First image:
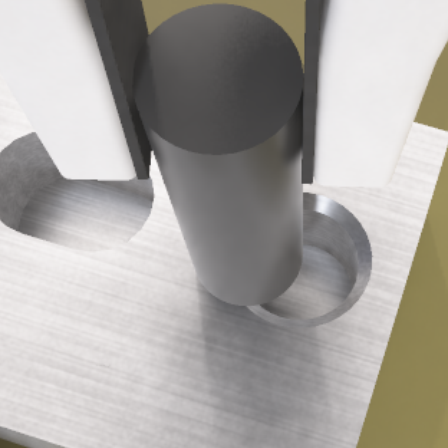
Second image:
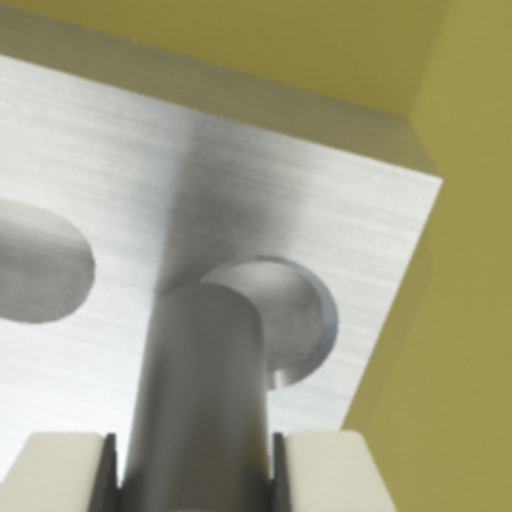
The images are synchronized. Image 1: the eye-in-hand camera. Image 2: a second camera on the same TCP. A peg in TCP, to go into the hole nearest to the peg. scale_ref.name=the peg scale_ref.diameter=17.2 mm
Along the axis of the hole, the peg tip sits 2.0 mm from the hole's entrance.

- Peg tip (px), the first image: (247, 253)
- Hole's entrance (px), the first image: (299, 258)
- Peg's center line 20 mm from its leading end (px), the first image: (238, 197)
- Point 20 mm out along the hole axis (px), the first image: (300, 200)
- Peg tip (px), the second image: (205, 334)
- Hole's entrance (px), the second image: (260, 325)
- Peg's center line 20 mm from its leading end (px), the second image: (200, 416)
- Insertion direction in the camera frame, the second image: [0.00, -0.42, 0.91]
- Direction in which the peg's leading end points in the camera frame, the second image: [0.01, -0.44, 0.90]
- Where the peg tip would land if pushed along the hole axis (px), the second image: (205, 327)
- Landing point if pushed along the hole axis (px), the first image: (248, 258)
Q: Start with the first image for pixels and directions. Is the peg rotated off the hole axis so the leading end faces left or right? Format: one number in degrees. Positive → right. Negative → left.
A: 1
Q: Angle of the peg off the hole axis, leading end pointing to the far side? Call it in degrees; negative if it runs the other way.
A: 1
